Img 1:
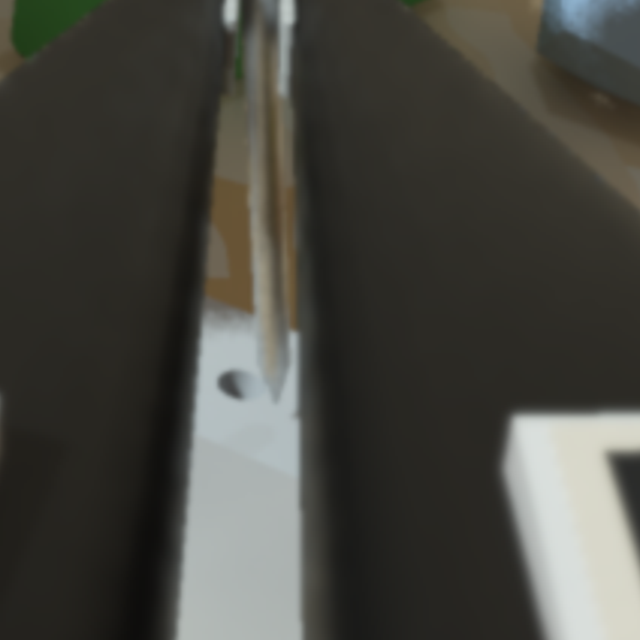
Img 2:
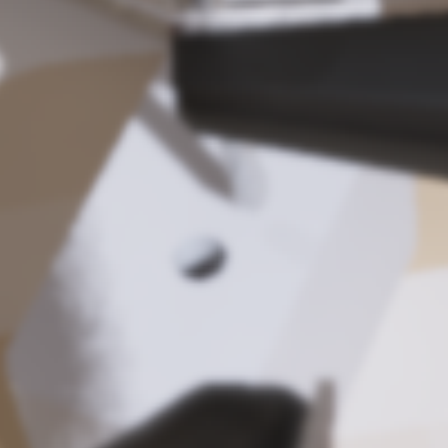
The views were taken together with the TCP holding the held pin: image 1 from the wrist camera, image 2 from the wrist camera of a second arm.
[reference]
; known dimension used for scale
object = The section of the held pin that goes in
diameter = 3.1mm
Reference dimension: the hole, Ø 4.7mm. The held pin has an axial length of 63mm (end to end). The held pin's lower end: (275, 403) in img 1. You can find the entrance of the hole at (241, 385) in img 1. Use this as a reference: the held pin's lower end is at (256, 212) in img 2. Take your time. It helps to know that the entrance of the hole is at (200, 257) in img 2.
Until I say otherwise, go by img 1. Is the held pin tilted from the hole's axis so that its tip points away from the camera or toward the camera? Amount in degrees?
0°

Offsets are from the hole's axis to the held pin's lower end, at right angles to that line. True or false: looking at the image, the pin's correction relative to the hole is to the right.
False

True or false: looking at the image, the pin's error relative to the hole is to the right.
True

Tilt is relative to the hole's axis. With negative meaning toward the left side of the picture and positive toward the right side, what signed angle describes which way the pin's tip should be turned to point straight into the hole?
-12°

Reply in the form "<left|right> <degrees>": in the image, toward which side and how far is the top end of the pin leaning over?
left 12

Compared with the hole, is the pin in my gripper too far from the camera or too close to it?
It's too close to the camera.

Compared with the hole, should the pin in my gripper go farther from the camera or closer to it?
It should go farther from the camera.
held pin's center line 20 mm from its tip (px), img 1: (268, 214)
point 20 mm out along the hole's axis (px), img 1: (278, 208)
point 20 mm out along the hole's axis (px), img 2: (178, 123)
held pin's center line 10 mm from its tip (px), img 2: (245, 168)
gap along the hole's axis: 2.3 mm
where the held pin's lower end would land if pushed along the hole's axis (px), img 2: (257, 226)
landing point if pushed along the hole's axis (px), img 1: (271, 421)
